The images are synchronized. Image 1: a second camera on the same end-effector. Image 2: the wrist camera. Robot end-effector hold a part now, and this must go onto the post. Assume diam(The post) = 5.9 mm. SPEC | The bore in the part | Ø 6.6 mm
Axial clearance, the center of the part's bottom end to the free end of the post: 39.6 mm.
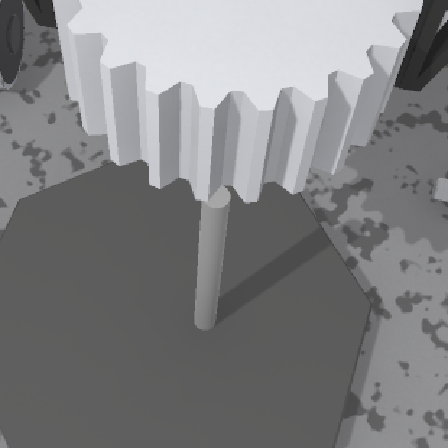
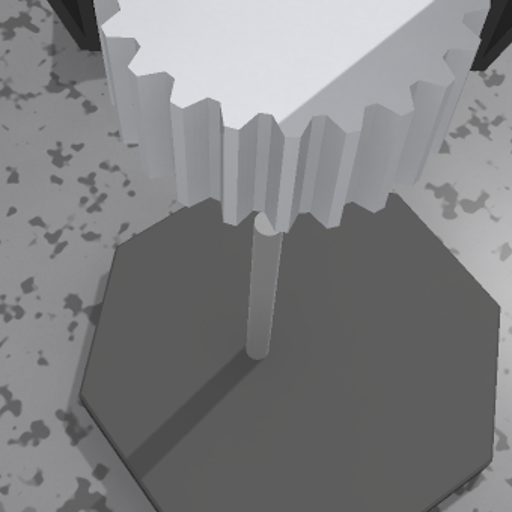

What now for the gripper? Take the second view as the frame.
It's lined up and straight, so guide it straight on.
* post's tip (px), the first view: (216, 196)
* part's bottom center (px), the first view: (228, 64)
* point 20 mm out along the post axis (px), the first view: (221, 136)
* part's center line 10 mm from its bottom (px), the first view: (232, 19)
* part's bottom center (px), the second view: (281, 85)
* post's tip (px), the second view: (269, 222)
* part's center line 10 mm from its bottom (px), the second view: (286, 38)
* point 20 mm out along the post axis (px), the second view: (274, 162)
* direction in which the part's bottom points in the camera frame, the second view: [-0.04, 0.39, 0.92]
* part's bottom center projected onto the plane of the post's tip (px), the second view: (269, 221)
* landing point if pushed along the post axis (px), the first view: (216, 197)
